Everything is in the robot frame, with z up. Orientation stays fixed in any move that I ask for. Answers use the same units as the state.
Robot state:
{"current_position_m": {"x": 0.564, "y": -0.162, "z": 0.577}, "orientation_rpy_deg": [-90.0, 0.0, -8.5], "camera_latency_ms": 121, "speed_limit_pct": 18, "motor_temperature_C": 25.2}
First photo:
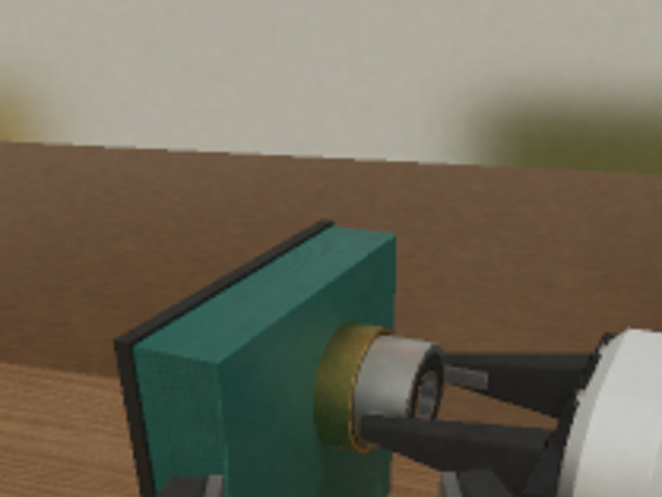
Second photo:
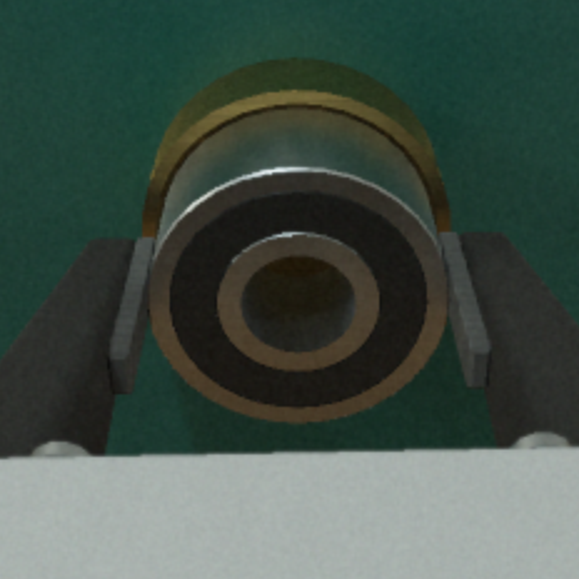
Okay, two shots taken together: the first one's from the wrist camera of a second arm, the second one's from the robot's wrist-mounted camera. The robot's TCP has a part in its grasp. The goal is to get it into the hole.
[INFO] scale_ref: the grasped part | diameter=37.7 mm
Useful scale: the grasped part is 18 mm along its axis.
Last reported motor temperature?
25.2 C
